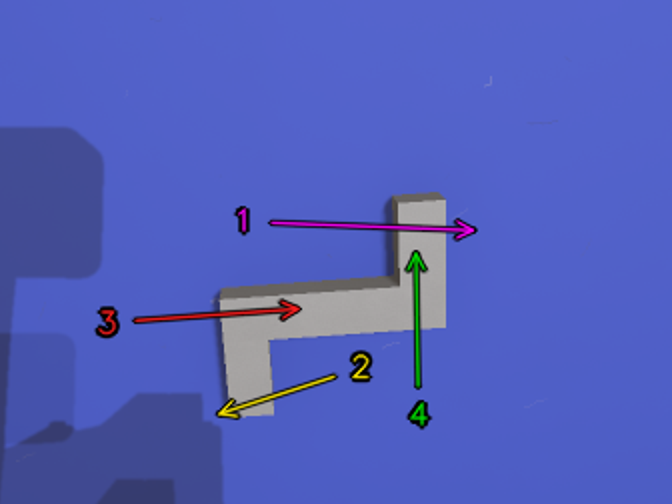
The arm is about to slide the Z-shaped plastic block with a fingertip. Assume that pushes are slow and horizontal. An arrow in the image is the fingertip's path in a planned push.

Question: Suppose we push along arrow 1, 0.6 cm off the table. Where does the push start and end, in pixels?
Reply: From (271, 222) to (473, 230)

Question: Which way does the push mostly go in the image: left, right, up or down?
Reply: right

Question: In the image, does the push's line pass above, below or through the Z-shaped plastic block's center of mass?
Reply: Above it

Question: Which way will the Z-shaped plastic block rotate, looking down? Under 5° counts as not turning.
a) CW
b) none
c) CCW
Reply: a
